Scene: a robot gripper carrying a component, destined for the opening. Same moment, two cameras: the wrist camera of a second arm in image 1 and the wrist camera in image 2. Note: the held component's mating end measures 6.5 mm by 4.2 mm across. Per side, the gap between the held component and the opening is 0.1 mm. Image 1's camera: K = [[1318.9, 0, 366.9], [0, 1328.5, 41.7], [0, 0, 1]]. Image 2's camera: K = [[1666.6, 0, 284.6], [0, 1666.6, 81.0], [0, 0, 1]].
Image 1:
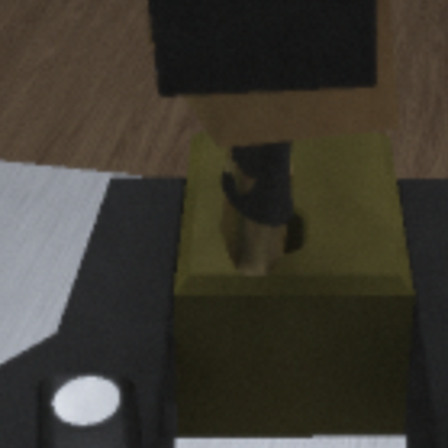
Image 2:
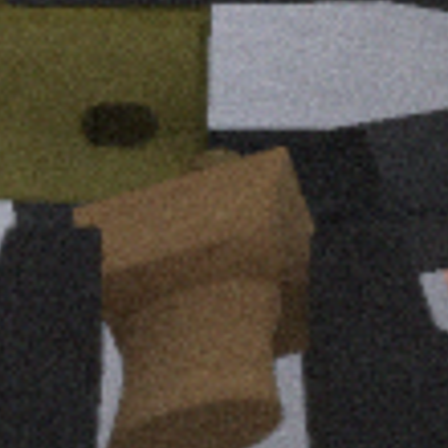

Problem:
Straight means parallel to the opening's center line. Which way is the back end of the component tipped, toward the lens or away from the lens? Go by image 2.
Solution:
Toward the lens
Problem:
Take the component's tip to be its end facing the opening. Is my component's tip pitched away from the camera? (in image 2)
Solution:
Yes.
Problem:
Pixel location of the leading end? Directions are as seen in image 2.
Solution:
[212, 166]
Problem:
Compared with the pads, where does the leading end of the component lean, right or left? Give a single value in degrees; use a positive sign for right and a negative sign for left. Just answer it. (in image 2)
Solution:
3
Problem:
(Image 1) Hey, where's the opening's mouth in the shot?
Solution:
[278, 228]
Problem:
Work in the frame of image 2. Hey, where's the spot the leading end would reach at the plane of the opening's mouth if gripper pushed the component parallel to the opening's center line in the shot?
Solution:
[212, 152]
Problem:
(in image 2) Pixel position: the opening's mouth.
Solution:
[120, 127]
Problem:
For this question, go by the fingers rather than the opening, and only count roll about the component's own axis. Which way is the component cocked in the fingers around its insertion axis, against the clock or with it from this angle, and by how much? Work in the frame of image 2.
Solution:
Against the clock, 21°
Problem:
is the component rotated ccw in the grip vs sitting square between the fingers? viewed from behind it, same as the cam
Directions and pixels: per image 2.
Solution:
yes
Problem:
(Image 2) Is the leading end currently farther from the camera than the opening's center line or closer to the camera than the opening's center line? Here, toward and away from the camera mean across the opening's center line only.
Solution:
Farther
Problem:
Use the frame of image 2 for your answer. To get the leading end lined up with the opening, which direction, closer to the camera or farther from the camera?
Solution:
Closer
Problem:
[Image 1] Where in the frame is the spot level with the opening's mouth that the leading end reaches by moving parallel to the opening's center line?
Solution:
[250, 286]
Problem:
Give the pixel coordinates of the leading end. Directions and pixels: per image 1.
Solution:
[250, 259]
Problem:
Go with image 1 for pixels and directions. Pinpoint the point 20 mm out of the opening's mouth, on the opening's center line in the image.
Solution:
[282, 13]
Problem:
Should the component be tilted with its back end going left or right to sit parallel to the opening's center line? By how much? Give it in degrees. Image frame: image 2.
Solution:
Right, 3°
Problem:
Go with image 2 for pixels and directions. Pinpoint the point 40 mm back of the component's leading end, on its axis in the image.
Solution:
[192, 432]
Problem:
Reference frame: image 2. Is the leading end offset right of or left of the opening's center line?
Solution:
Right
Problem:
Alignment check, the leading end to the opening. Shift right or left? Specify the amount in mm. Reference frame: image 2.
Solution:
Left, 8 mm
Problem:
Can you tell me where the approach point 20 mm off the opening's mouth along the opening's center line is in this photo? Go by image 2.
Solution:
[110, 252]
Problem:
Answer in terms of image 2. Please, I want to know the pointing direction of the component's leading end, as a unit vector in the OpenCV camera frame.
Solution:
[-0.01, -0.39, 0.92]
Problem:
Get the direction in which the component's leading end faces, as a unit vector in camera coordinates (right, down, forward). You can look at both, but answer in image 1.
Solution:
[-0.12, 0.91, 0.39]
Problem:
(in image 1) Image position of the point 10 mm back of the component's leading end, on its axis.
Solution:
[261, 146]
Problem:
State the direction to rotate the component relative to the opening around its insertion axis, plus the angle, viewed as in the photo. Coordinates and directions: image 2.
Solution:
clockwise, 21°
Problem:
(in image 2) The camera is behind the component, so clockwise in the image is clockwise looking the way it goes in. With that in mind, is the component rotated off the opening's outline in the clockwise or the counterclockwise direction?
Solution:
It's rotated off in the counterclockwise direction.
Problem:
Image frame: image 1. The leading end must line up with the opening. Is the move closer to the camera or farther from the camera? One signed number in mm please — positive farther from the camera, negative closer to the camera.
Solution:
8
